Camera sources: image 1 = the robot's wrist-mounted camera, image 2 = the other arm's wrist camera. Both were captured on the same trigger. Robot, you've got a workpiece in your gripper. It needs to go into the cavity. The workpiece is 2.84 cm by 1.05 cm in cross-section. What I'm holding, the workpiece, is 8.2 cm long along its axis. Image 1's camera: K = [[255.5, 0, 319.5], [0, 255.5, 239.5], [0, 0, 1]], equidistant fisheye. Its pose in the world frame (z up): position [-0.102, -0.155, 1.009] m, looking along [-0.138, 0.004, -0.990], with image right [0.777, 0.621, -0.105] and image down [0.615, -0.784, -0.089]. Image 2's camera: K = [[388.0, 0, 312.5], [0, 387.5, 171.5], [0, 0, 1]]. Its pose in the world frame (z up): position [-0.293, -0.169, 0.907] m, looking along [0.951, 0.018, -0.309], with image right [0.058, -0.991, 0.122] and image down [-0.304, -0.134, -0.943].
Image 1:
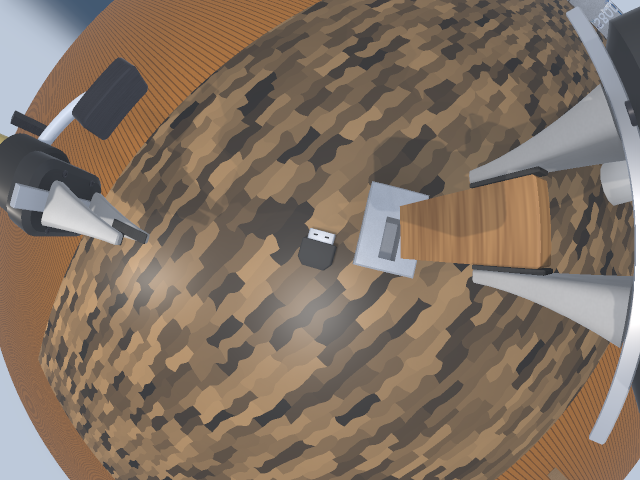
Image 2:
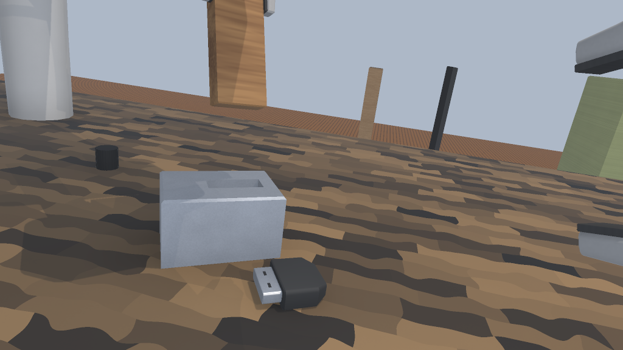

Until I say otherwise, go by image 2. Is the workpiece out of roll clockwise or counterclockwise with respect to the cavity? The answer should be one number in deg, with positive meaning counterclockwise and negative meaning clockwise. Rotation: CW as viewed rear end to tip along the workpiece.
15
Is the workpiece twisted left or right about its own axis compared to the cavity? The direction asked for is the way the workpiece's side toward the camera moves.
right
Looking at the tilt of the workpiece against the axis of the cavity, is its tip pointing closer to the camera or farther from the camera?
closer
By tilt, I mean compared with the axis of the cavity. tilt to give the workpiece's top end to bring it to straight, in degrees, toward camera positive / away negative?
+21°
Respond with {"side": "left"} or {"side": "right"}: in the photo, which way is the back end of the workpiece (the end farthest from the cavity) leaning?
{"side": "left"}
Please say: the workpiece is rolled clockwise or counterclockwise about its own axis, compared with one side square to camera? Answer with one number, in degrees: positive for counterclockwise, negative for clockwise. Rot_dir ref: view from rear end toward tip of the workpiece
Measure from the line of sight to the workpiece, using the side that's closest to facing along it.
26
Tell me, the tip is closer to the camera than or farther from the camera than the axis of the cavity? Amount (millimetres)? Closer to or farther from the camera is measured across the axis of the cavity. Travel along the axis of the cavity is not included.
farther, 1.9 mm
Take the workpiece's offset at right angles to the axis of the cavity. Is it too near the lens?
No
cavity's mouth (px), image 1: (391, 238)
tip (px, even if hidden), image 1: (407, 232)
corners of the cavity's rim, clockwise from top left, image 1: (386, 216), (403, 220), (394, 261), (377, 257)
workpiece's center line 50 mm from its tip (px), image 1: (476, 227)
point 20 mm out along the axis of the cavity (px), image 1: (396, 235)
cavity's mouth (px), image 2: (234, 183)
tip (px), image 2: (239, 106)
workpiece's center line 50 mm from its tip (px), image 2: (236, 15)
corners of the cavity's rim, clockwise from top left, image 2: (205, 179), (258, 179), (263, 186), (208, 188)
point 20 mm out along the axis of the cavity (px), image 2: (236, 149)
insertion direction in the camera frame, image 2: [-0.12, 0.94, 0.31]
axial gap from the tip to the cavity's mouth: 43.5 mm
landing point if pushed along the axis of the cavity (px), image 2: (234, 182)
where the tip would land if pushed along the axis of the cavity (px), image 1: (393, 239)
